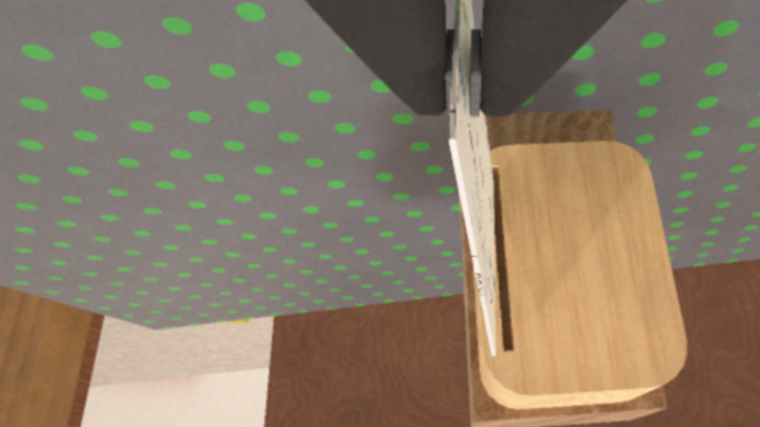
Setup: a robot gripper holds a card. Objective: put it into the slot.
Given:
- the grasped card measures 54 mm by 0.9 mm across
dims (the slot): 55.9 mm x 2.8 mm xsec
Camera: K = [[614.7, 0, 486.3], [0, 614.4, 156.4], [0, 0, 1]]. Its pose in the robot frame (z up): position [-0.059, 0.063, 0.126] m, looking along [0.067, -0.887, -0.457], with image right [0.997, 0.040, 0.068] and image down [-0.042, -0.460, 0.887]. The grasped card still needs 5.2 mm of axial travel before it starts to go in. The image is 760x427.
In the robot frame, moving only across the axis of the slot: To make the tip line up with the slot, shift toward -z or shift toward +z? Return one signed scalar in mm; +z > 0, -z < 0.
-4
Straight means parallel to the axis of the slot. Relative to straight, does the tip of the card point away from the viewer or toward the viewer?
toward
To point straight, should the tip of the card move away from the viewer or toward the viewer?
away
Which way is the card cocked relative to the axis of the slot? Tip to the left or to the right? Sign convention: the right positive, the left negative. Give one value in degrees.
9
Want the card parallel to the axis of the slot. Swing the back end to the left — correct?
no
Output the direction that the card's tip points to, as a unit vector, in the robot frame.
[0.11, -0.98, 0.19]
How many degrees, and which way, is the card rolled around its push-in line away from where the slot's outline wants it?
3° clockwise.
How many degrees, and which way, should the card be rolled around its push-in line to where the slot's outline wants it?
3° counterclockwise.
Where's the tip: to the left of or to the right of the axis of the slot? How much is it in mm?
left, 2 mm
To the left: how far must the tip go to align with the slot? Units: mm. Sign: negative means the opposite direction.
-2
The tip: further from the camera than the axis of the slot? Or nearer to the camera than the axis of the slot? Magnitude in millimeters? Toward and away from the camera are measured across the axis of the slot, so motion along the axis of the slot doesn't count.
nearer, 5 mm
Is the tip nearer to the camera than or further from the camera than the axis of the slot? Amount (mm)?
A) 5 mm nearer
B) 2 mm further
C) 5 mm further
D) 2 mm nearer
A
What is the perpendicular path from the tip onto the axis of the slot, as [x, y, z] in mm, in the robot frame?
[2.9, 0.0, -4.4]
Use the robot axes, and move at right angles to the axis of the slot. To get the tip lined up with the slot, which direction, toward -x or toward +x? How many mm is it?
+x, 3 mm
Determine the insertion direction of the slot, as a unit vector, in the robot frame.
[0.00, -1.00, 0.00]
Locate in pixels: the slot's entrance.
(500, 252)
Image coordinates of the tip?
(492, 261)
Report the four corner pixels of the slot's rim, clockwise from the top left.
(489, 166), (498, 166), (514, 350), (503, 351)
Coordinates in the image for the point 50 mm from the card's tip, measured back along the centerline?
(476, 150)
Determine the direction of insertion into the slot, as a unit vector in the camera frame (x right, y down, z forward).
[-0.04, 0.46, 0.89]
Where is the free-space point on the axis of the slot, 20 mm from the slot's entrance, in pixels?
(505, 227)
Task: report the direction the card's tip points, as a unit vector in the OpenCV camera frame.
[0.08, 0.62, 0.78]
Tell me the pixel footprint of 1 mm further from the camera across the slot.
3.3
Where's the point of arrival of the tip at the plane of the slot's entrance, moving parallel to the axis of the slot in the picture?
(491, 267)
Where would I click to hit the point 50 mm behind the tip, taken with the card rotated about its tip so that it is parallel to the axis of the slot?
(504, 187)
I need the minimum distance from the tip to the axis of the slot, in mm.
5 mm
